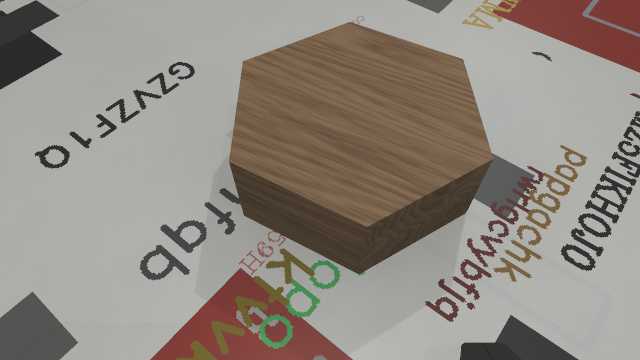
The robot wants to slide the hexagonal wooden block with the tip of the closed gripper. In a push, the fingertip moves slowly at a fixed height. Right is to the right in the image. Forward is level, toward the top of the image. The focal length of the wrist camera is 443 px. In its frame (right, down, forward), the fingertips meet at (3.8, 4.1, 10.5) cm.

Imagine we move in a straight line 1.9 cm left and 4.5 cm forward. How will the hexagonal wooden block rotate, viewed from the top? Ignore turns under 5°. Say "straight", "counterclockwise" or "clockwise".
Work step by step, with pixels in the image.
The push goes from (479, 351) to (384, 195).
In the image, it goes mostly up.
The center of mass is at (354, 137). Projected to the push's height, it's at (353, 144).
The push's line passes through the center of mass.
Pushing up, through the center of mass, slides it with almost no turn.
Answer: straight
